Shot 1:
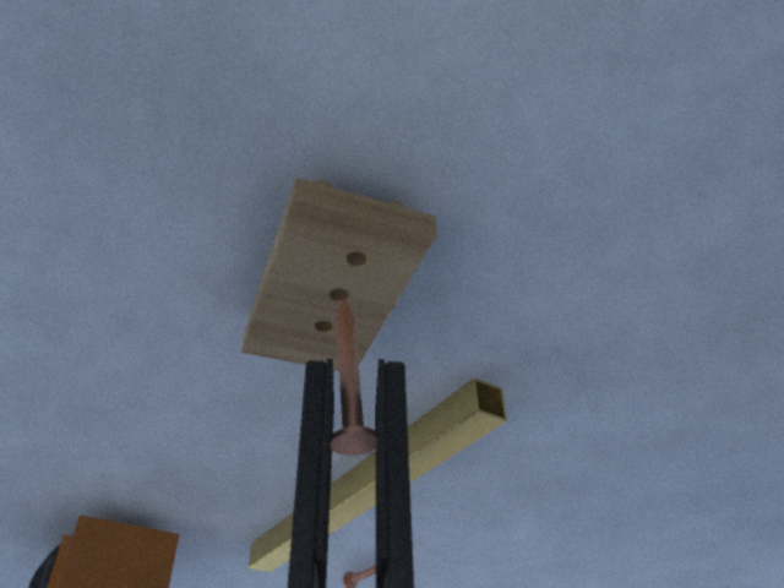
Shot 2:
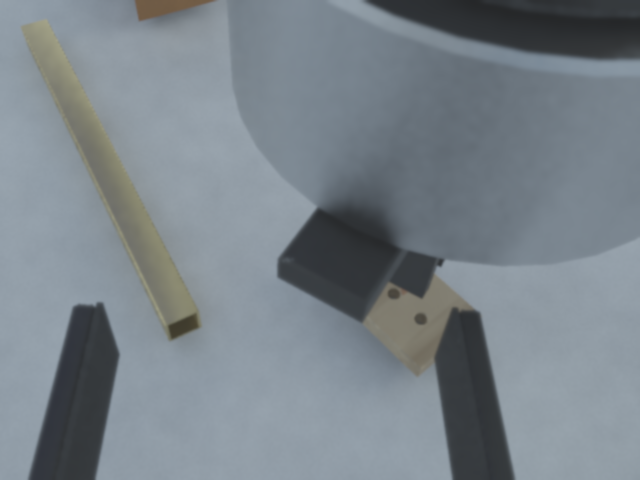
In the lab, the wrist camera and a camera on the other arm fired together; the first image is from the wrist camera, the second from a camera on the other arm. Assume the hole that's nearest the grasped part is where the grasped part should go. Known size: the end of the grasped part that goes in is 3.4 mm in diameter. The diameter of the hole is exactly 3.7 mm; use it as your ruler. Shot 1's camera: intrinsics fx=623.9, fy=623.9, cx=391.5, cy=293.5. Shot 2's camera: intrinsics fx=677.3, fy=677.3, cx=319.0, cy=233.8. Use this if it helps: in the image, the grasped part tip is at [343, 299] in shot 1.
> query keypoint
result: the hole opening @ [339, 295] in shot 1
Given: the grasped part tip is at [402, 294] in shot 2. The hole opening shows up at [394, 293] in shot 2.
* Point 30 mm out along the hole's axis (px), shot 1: [332, 439]
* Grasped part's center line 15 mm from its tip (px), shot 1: [348, 366]
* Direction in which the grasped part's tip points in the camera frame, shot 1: [-0.10, -0.74, 0.66]
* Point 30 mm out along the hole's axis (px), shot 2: [411, 230]
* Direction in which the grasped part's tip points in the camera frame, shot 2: [-0.03, 0.51, 0.86]
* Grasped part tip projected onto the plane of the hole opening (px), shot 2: [401, 300]
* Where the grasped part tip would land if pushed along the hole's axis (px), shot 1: [344, 286]
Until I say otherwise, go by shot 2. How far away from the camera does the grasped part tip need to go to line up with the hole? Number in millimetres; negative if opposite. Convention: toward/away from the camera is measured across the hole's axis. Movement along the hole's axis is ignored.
1.6
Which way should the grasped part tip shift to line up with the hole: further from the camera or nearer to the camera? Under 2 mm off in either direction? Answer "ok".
ok
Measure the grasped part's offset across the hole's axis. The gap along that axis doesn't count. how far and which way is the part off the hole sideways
2.4 mm right
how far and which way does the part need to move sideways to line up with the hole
2.4 mm left
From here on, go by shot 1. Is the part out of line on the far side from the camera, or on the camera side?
On the camera side, 2.8 mm.
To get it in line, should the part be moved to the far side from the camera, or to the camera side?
To the far side from the camera, 2.8 mm.
